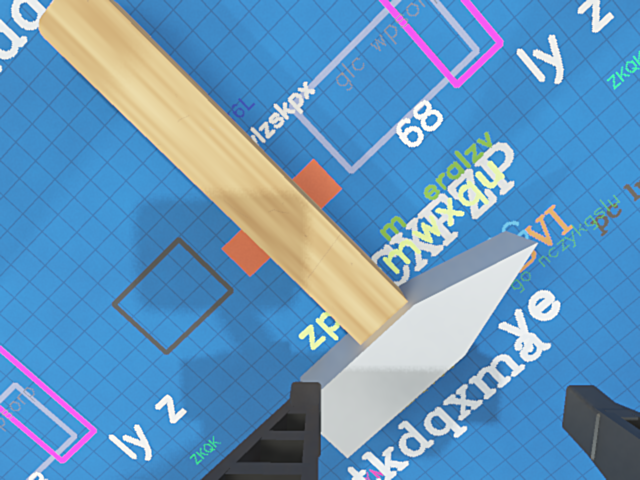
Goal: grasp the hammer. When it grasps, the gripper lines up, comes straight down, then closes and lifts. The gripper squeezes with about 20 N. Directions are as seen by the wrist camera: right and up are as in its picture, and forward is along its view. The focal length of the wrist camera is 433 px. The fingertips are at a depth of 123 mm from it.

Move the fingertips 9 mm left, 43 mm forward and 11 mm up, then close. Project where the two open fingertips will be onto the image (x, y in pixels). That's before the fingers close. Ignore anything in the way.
(297, 333) and (476, 335)

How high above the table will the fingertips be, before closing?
16 mm

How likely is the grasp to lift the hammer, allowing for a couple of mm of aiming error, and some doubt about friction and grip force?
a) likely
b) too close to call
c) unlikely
b

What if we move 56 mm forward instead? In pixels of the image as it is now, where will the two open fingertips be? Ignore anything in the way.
(320, 352) and (487, 354)

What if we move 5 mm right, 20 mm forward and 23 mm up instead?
(335, 311) and (543, 314)
